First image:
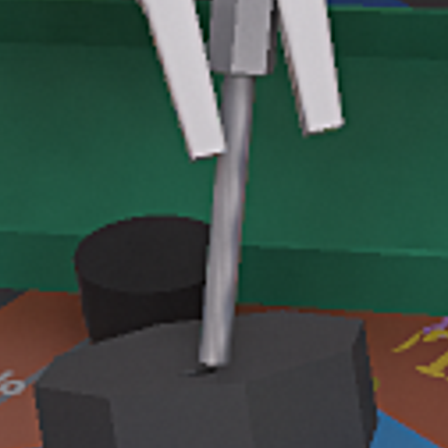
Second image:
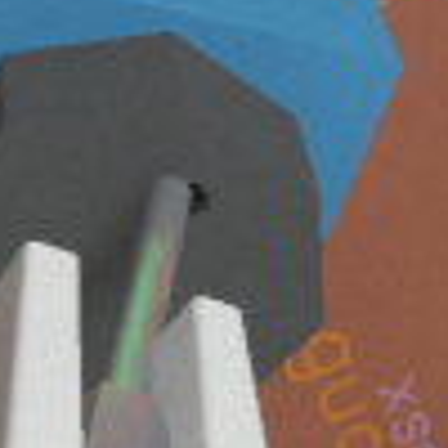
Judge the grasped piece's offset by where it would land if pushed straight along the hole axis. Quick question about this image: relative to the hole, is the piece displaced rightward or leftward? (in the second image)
It's displaced leftward.
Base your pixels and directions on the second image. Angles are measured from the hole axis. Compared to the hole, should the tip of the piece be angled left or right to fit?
Left.
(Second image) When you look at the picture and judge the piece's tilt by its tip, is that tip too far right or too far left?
The tip is too far right.
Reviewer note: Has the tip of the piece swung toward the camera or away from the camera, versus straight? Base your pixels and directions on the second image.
The tip has swung 8° away from the camera.
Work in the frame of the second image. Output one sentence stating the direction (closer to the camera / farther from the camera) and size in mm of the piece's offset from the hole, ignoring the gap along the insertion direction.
The piece is 3.0 mm closer to the camera.
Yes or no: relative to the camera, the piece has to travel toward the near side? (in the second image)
No
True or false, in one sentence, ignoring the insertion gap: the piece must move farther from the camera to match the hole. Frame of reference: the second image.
True, it must move farther from the camera.
